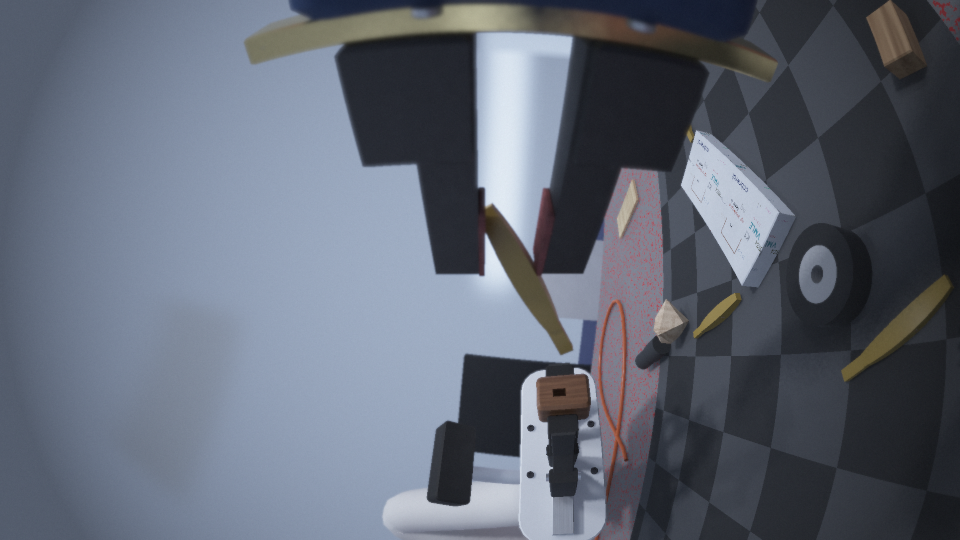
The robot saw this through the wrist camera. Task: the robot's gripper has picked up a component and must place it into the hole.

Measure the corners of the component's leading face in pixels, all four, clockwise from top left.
(560, 350), (572, 345), (573, 350), (560, 355)
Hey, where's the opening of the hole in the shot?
(559, 392)
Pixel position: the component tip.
(566, 350)
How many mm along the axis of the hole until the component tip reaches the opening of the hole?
34 mm
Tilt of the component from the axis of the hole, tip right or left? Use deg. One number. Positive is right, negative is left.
21.9
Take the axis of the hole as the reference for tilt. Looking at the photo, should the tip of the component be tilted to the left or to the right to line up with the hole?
To the left.
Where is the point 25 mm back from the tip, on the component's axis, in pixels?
(536, 296)
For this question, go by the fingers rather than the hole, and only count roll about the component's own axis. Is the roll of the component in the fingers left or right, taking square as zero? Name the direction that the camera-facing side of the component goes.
Left
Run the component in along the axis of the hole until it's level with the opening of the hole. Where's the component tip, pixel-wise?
(566, 392)
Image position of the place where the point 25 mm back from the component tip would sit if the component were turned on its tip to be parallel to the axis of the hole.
(565, 306)
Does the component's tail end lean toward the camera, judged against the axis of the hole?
No
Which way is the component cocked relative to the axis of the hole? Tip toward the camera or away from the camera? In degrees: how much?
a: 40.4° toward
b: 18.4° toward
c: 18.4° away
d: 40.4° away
b
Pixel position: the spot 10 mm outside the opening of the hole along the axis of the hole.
(559, 382)
